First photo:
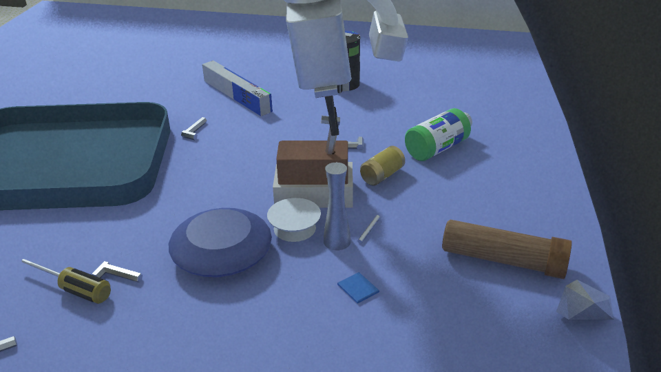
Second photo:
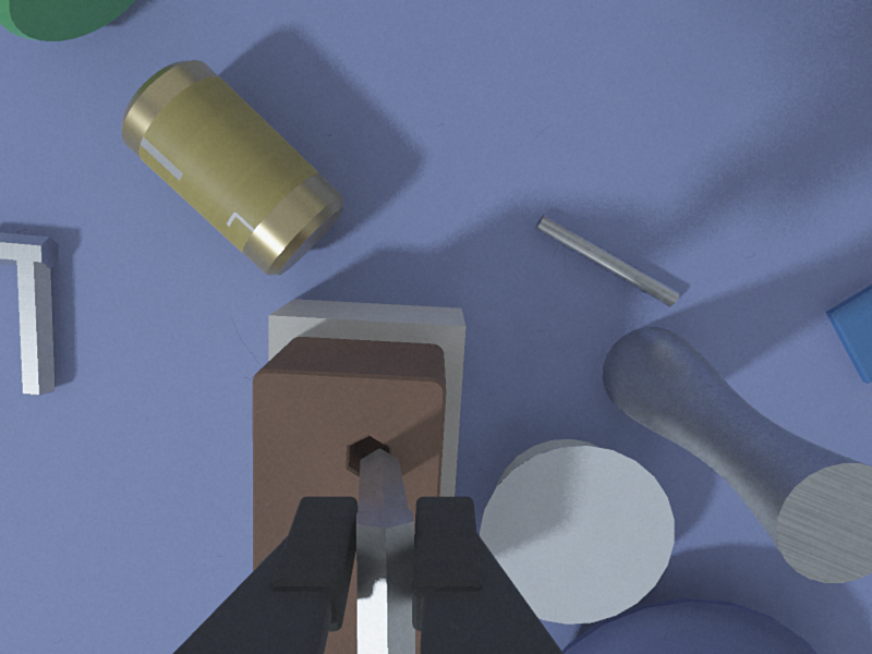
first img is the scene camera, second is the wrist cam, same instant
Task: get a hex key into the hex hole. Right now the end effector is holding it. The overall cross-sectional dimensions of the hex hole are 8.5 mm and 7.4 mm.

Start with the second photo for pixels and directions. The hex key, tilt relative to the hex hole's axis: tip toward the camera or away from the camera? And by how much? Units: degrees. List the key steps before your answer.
Tip at (379, 469)
30 mm back along its center line: (383, 527)
If it were straight, that would be at (359, 561)
The difference has a component of 35.9 px toward the camera
At about 6.64 px/mm, that's 35.9 / 6.64 = 5.4 mm
Its back end leans asin(5.4 / 30) = 10° that way, so its tip points away from the camera
So: away, 10 deg

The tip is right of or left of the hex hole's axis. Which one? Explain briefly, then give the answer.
Tip at (379, 469), hex hole at (368, 458)
Gap along the axis ≈ 0.8 mm
Pushed straight in, it lands at (380, 467)
Its miss has a component of 13.2 px right
Scale that way ≈ 5.36 px/mm
Offset = 13.2 / 5.36 = 2.5 mm
So: right

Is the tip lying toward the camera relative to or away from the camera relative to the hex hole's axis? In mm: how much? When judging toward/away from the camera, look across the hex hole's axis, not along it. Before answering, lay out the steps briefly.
The second photo: tip at (379, 469), hex hole at (368, 458)
The first photo: tip at (329, 152), hex hole at (331, 151)
Let g be the gap along the axis, d the offset away from the second photo's camera, and s the offset to the right in the second photo
s ≈ 2.5 mm
In the second photo it looks 1.5 mm out along the axis: 0.41 g + 0.91 d - 0.02 s = 1.5
In the first photo it looks -0.5 mm out along the axis: 0.85 g + 0.11 d - 0.52 s = -0.5
Solving: g = 0.8 mm, d = 1.4 mm
So: away, 1.4 mm

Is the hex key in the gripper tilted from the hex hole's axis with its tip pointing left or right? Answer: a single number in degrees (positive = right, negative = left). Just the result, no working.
-4

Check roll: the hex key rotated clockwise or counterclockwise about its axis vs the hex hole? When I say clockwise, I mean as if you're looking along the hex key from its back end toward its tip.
counterclockwise

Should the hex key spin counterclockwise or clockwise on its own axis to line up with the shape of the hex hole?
clockwise
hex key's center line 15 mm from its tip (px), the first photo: (331, 140)
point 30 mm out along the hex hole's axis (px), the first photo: (330, 124)
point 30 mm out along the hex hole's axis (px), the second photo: (345, 546)
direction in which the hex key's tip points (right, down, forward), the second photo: [-0.11, -0.04, 0.99]
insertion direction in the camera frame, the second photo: [0.00, -0.20, 0.98]
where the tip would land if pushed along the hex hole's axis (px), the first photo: (329, 153)

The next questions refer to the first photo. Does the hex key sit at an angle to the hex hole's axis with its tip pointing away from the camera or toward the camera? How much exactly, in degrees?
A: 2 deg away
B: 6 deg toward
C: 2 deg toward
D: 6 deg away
D

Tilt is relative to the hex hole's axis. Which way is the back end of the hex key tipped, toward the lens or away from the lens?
Toward the lens

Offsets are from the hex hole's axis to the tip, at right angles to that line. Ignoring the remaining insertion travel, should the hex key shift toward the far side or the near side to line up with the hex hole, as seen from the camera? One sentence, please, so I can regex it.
It should shift toward the far side.

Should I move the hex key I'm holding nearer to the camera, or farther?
I should move it farther.
